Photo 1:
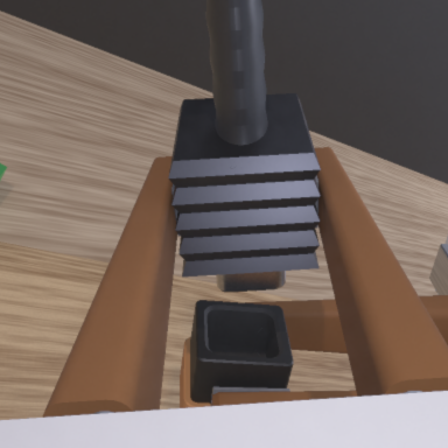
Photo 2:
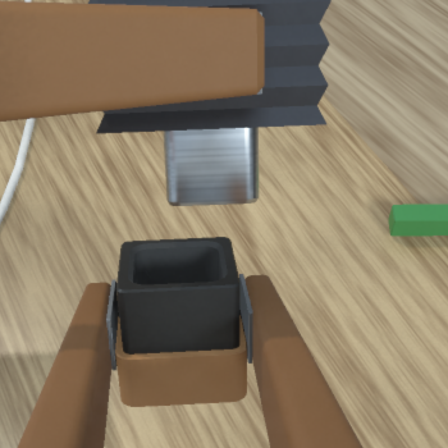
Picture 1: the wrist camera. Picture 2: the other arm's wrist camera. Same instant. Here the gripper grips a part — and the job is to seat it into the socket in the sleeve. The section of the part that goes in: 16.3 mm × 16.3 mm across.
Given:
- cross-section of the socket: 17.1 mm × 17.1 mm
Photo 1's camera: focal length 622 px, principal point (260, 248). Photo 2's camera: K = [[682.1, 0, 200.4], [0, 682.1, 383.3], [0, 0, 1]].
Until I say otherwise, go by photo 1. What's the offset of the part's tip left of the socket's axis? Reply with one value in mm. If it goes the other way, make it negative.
+0.9

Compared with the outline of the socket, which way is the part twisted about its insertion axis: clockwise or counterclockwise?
It's twisted clockwise.

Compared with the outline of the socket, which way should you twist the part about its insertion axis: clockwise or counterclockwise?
Twist it counterclockwise.

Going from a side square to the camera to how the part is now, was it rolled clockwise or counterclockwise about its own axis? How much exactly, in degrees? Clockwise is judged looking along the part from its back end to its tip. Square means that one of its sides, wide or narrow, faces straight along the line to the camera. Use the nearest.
0 degrees

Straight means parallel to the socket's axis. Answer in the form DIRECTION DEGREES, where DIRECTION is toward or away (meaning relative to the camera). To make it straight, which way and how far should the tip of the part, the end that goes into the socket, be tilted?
toward 2

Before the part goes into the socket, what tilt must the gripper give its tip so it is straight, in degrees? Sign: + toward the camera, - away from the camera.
+2°

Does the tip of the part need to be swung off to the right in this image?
No.

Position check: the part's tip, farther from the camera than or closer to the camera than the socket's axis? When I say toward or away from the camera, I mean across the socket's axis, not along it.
Farther

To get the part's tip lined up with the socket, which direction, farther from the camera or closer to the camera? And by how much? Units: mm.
7.1 mm closer
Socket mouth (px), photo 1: (242, 330)
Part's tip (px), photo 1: (250, 272)
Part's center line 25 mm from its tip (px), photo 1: (245, 180)
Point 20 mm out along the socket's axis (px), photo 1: (256, 262)
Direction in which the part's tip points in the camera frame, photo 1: [0.04, 0.84, 0.55]
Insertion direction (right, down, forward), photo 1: [-0.17, 0.84, 0.52]
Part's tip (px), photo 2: (212, 198)
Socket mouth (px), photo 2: (177, 261)
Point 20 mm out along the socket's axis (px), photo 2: (171, 158)
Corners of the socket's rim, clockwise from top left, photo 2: (134, 245), (217, 241), (224, 279), (131, 283)
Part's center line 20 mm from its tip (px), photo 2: (209, 80)
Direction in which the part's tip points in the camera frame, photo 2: [0.04, 0.92, 0.39]
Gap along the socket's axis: 12.5 mm
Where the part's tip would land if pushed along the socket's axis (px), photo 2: (213, 260)
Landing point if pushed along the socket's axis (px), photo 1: (242, 312)
